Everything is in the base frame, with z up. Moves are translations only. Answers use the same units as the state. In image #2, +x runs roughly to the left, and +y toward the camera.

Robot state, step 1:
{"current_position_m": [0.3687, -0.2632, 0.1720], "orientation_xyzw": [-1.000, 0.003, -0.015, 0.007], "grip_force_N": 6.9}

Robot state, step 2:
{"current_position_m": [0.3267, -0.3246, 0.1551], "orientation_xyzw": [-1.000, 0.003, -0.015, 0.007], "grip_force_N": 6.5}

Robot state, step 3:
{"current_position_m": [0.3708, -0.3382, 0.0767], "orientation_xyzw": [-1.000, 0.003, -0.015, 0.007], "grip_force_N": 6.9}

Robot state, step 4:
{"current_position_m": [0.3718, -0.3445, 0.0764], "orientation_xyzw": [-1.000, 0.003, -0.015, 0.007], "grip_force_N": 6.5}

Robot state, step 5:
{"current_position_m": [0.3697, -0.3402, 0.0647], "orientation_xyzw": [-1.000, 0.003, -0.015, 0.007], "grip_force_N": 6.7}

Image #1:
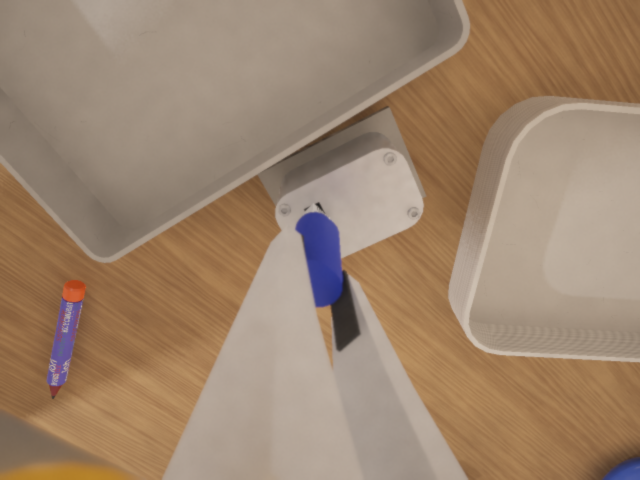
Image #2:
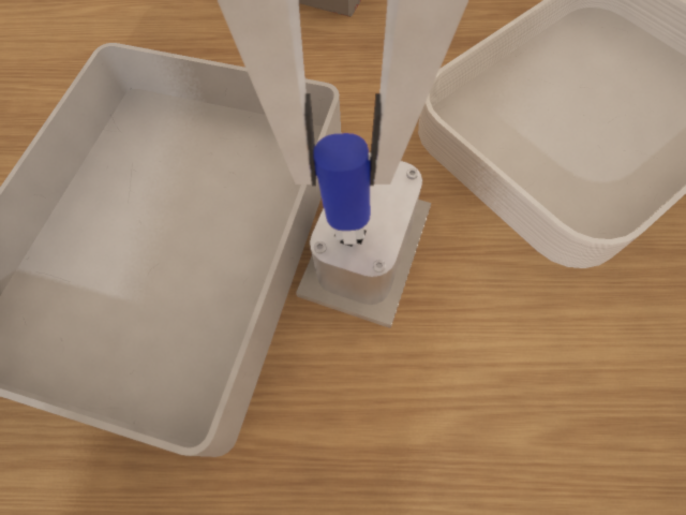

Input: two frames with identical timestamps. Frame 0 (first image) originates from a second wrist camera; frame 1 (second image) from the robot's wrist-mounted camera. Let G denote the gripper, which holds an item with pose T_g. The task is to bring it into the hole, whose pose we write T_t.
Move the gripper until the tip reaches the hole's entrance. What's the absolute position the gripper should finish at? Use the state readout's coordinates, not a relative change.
[0.3696, -0.3400, 0.0643]
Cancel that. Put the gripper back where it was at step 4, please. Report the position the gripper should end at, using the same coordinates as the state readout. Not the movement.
[0.3718, -0.3445, 0.0764]
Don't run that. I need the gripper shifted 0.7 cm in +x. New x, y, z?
[0.3767, -0.3402, 0.0647]
